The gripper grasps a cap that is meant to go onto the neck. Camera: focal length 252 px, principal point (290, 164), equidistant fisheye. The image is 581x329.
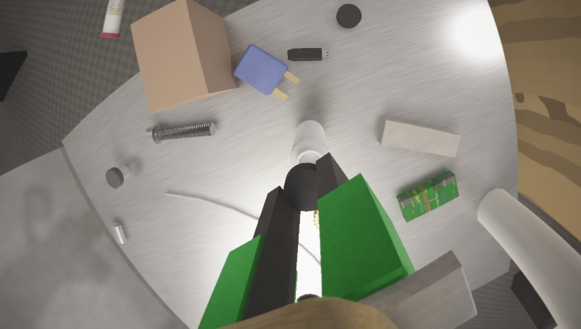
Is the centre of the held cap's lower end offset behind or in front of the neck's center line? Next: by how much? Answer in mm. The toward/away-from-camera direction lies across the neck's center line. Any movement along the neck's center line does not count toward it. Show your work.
Leading end at (306, 183), neck at (310, 163)
Gap along the axis ≈ 44.3 mm
Pushed straight on, it lands at (307, 159)
Its miss has a component of 3.9 px toward the viewer
Scale that way ≈ 1.21 px/mm
Offset = 3.9 / 1.21 = 3.2 mm
Final answer: 3.2 mm in front
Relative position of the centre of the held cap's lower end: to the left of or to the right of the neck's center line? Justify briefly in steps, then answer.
Leading end at (306, 183), neck at (310, 163)
Gap along the axis ≈ 44.3 mm
Pushed straight on, it lands at (307, 159)
Its miss has a component of 2.7 px to the left
Scale that way ≈ 1.28 px/mm
Offset = 2.7 / 1.28 = 2.1 mm
Final answer: Left
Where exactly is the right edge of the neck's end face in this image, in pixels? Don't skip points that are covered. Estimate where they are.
(324, 164)
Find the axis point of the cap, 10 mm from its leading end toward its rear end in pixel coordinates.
(306, 189)
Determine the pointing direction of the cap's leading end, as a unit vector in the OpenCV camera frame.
[0.08, -0.33, 0.94]
